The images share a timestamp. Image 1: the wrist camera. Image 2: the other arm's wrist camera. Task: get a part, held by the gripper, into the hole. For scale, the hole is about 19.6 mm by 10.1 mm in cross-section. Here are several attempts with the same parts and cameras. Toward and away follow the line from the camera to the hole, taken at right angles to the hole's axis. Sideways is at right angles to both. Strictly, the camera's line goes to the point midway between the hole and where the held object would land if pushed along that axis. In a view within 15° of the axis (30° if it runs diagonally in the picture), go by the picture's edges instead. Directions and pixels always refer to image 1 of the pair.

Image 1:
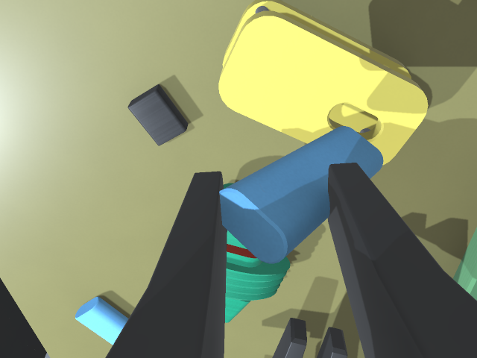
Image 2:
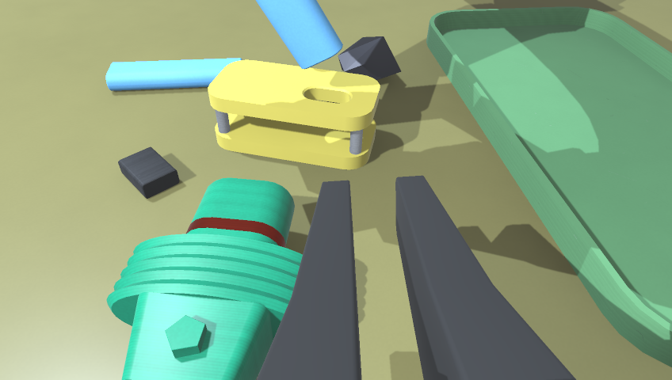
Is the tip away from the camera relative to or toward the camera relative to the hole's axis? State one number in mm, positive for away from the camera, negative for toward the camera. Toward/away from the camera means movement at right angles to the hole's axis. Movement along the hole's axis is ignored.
0.0
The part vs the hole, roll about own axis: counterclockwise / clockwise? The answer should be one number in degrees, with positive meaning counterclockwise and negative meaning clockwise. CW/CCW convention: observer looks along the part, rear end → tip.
-2.1
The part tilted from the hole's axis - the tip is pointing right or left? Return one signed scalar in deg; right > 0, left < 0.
+22.1
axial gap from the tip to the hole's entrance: 16.9 mm

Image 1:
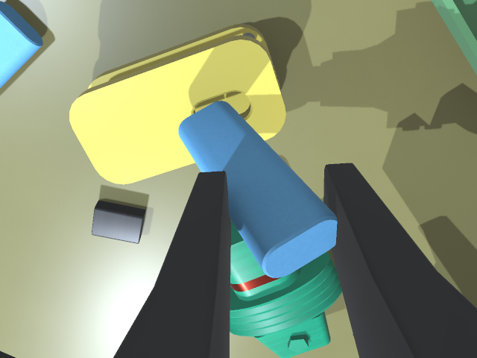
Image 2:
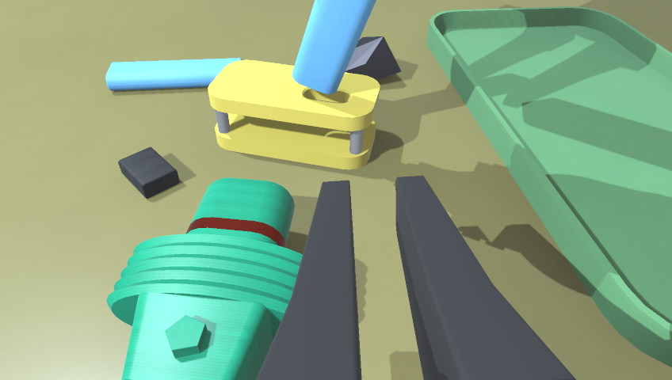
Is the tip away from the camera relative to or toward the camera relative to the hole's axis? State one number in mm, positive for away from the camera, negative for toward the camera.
+2.4
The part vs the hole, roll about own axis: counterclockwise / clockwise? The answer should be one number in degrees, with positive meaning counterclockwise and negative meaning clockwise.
+3.7
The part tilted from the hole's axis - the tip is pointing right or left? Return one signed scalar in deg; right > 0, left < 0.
-21.5
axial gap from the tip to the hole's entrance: 4.9 mm

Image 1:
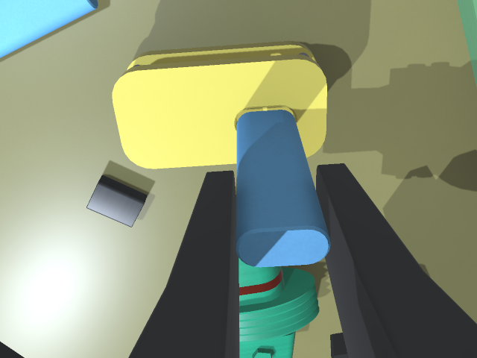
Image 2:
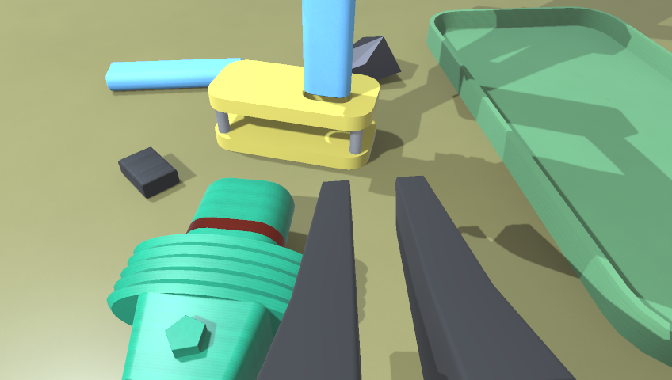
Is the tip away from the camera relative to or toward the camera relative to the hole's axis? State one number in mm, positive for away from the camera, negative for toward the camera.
0.0
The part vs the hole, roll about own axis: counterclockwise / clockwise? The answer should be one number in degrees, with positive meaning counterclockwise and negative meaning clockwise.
0.0
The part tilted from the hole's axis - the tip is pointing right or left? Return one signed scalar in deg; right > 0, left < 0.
0.0
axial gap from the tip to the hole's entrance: 1.6 mm

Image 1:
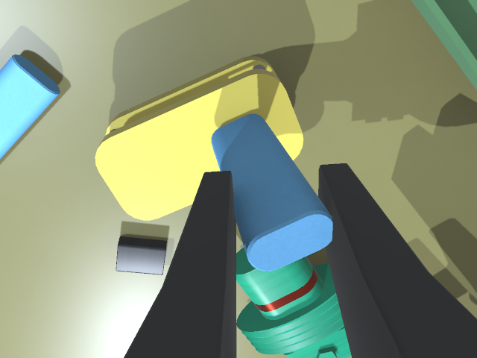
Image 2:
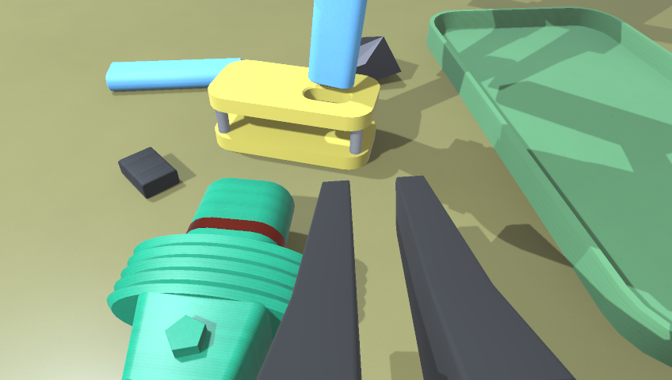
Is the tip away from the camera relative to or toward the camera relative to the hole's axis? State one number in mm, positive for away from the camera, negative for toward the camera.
-4.8
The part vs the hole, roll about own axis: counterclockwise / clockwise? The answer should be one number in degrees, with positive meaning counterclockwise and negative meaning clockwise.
-0.1
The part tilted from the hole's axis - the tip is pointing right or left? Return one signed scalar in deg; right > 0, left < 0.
-5.1
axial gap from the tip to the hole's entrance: 3.5 mm

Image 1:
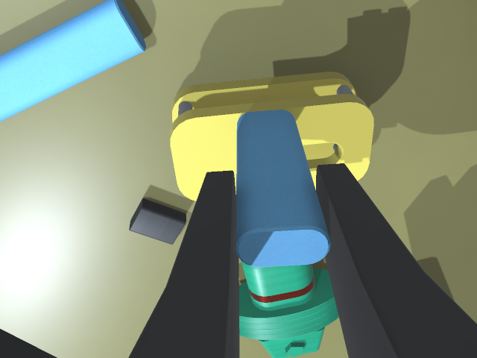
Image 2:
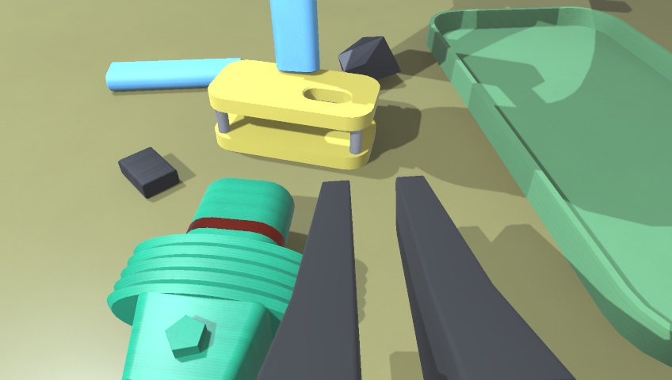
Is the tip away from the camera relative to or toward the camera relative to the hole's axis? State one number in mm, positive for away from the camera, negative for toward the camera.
-20.1
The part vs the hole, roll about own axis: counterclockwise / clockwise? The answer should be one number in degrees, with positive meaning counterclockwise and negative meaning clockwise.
0.0
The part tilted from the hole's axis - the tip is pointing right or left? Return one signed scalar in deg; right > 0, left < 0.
+2.5
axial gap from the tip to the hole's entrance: 1.2 mm

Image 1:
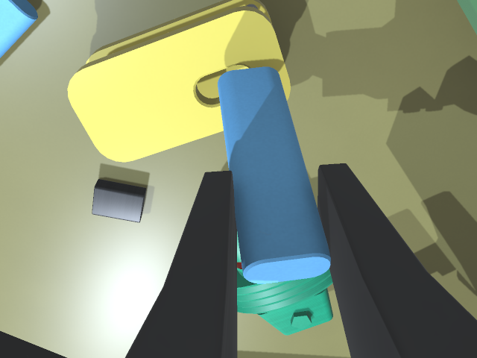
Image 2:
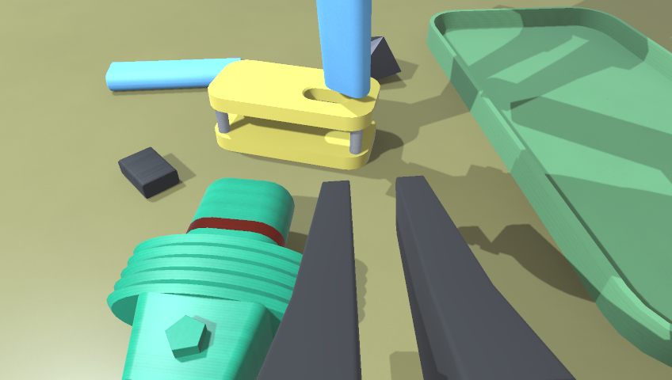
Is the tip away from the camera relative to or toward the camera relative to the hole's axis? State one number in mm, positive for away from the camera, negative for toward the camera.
-3.1
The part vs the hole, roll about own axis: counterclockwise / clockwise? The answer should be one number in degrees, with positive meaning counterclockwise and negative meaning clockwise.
-15.5
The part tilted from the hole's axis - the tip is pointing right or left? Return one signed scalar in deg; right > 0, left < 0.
-5.1
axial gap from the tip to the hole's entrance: 4.7 mm
